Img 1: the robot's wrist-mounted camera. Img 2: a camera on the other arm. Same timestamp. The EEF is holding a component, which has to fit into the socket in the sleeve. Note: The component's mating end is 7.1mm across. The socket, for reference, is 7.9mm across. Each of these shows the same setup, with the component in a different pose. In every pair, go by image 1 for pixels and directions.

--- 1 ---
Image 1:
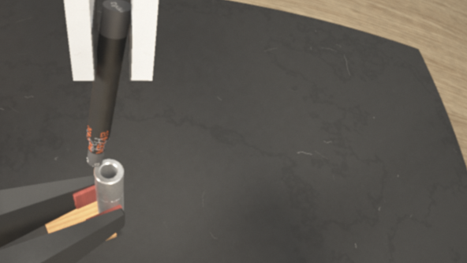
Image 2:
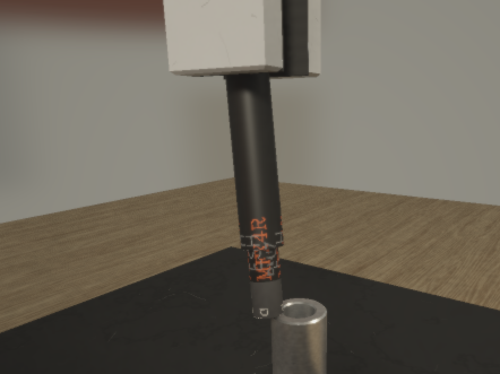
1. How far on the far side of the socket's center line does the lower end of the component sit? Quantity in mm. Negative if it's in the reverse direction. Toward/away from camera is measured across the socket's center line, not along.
5.1
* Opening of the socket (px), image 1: (108, 170)

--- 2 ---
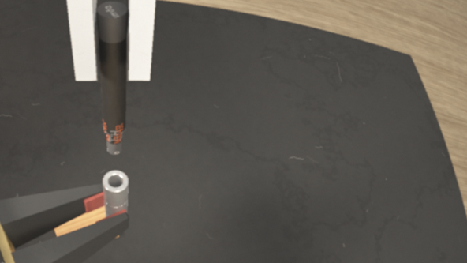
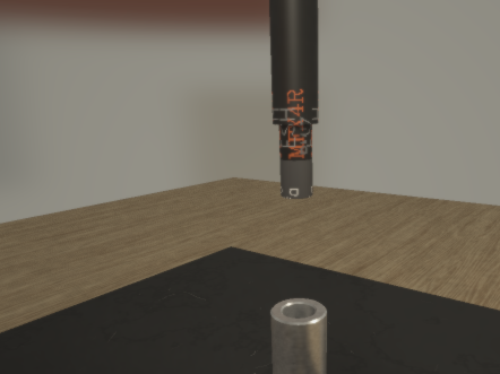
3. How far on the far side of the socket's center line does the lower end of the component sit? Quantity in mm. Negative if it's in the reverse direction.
0.0
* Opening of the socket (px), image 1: (115, 180)

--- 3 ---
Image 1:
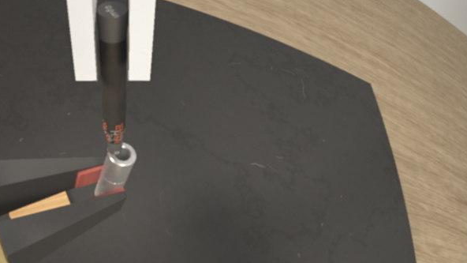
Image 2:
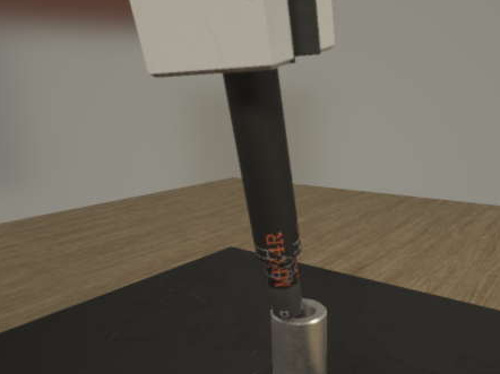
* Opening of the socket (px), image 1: (122, 153)

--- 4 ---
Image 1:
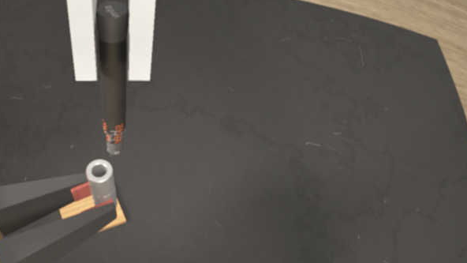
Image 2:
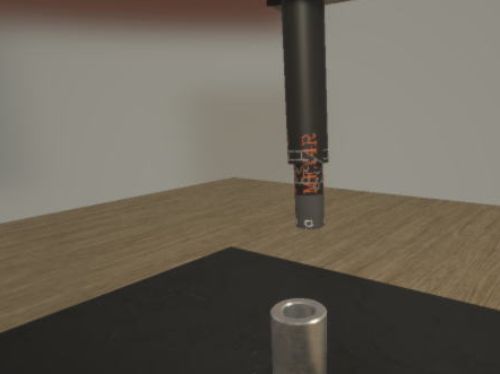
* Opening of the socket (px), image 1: (99, 170)

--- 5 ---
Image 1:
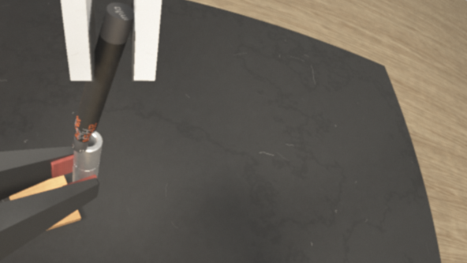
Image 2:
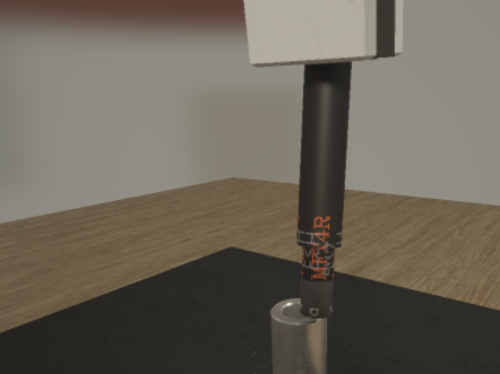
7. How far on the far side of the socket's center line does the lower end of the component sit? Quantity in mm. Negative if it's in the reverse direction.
-6.2
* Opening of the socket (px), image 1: (88, 139)
